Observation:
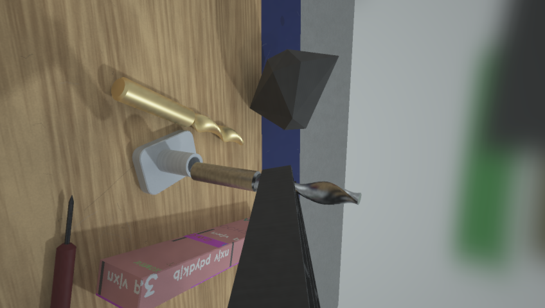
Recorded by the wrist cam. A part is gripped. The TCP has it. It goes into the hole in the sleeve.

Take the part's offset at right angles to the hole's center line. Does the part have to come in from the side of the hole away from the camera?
No
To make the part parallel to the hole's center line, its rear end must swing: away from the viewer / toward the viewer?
toward
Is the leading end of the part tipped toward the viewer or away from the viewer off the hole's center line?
toward
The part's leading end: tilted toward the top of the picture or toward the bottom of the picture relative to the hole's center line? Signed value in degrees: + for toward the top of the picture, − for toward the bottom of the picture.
-1
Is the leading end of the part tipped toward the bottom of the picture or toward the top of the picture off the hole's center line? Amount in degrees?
1 deg down
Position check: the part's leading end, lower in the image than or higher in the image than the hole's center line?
lower
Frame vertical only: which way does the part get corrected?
Toward the top
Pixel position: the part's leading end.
[195, 171]
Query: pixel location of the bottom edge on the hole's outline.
[193, 174]
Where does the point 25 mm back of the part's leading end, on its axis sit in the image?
[234, 177]
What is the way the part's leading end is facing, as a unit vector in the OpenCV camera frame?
[-0.90, -0.11, 0.41]
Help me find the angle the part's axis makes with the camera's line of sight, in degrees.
51
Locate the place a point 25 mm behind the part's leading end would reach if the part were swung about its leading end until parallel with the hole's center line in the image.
[233, 178]
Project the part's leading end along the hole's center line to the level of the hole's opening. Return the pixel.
[179, 168]
